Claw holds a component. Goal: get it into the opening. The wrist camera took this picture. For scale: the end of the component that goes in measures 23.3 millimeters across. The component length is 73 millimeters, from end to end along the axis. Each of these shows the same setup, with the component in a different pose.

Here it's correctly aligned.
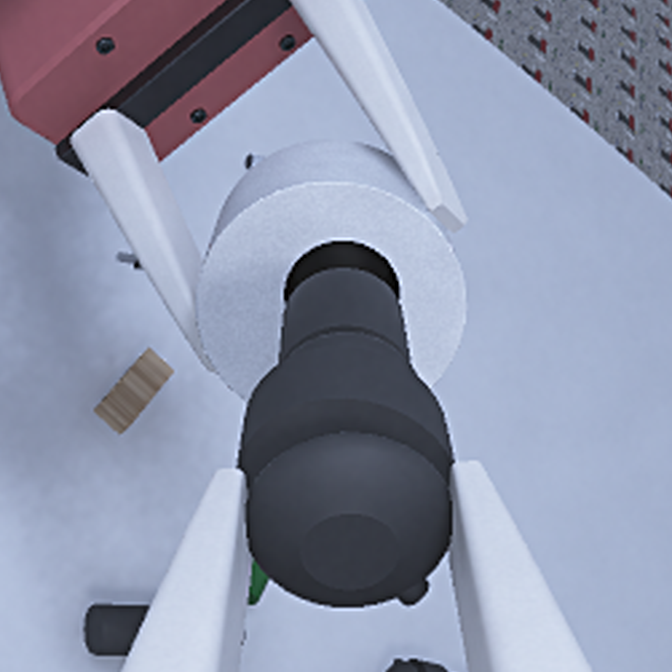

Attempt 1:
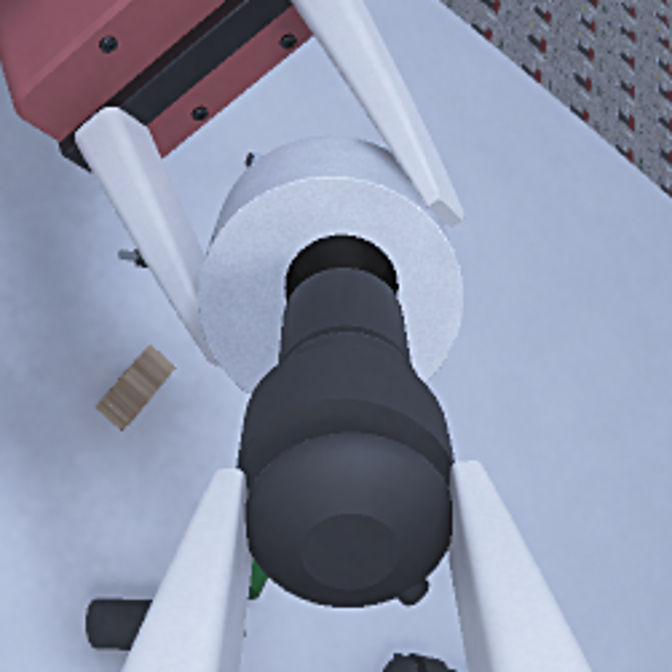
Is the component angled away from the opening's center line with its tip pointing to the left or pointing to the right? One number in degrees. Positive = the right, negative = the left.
0

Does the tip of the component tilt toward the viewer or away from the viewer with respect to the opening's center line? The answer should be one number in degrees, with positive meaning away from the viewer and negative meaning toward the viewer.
0

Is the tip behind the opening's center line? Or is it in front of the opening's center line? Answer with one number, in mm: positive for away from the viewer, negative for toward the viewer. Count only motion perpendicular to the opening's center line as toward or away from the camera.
0
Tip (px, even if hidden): (343, 321)
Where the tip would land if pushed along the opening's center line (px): (341, 287)

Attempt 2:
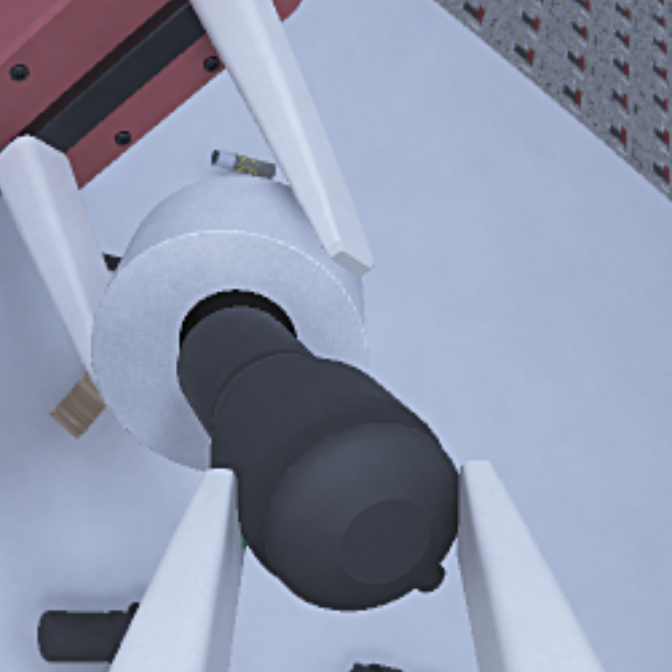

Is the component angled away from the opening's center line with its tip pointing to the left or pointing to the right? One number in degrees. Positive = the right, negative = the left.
-18

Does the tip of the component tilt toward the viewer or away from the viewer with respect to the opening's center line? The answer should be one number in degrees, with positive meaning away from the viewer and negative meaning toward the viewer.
12

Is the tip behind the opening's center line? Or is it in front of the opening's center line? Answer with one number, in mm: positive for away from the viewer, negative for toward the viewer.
0
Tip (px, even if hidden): (234, 362)
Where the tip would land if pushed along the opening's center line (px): (238, 343)
